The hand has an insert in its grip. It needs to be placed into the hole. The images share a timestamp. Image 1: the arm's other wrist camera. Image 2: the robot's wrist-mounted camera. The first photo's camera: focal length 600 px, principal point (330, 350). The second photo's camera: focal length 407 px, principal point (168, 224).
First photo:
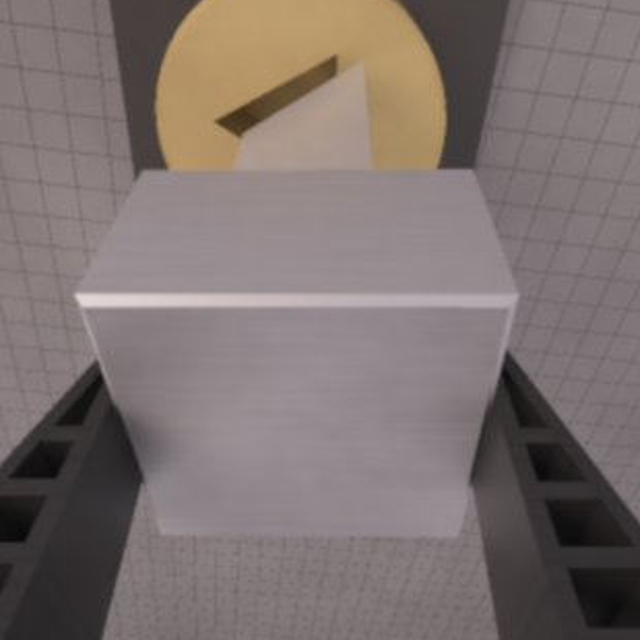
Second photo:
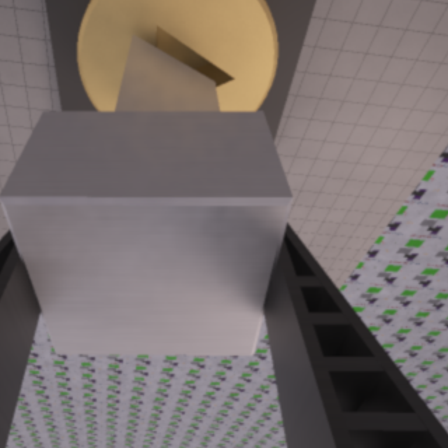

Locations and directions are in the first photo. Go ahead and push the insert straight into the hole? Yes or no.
No. Swing the insert's rear end 5 deg towards the camera, pivoting on its leading end. Roll it 4 deg clockwise, as seen from its rear end. Move the insert 7.9 mm left and 1.3 mm away from the camera. Then slide it straight in.
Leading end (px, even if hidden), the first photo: (321, 131)
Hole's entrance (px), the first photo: (293, 126)
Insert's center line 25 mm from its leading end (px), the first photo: (319, 172)
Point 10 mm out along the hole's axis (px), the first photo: (291, 138)
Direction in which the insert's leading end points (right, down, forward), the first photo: [0.01, -0.67, 0.74]
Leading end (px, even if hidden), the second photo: (162, 81)
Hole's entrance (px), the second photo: (182, 75)
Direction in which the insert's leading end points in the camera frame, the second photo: [0.01, -0.67, 0.74]
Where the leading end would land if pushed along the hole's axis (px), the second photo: (162, 75)
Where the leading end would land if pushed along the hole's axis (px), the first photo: (322, 126)
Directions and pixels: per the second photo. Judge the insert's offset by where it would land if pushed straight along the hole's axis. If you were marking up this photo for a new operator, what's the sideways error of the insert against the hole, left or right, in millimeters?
Left, 8.0 mm
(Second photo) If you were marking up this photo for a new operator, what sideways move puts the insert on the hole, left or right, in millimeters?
Right, 8.0 mm
